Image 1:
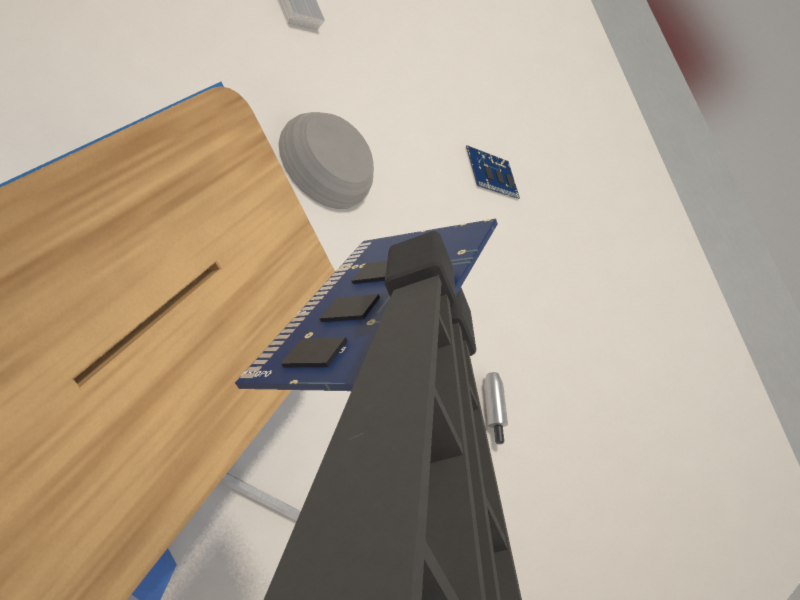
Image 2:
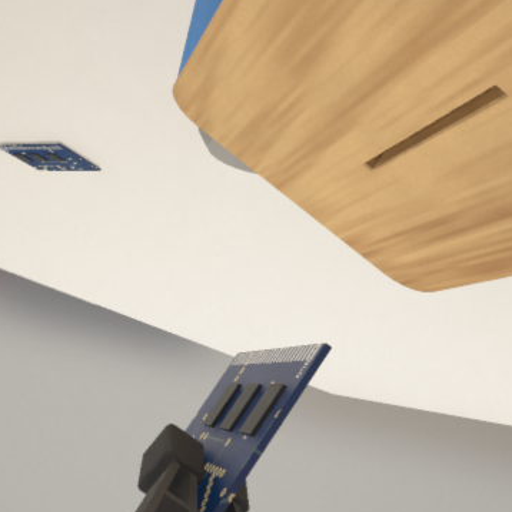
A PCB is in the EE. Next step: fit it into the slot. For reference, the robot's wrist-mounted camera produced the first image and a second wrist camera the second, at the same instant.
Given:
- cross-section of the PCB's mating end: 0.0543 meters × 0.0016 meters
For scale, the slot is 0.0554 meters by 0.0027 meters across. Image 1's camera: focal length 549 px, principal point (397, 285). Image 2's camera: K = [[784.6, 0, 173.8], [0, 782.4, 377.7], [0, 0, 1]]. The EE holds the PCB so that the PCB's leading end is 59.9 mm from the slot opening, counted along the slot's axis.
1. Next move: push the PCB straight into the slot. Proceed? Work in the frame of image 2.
Yes. It's lined up and straight, so guide it straight in.
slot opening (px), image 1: (156, 317)
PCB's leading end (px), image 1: (309, 303)
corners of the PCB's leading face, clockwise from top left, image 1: (361, 242), (363, 247), (240, 386), (236, 380)
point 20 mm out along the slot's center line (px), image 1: (200, 313)
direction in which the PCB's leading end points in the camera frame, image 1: [-0.83, 0.09, 0.55]
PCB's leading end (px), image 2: (278, 350)
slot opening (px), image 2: (423, 135)
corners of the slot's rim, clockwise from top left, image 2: (363, 164), (494, 86), (505, 95), (371, 170)
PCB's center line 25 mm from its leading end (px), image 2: (213, 445)
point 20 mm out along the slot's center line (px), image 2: (376, 205)
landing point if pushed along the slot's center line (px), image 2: (422, 134)
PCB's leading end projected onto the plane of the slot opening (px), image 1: (157, 318)

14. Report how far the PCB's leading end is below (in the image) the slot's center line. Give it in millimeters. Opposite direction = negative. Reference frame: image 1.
0

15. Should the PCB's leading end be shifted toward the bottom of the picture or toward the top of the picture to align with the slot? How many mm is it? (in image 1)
0 mm
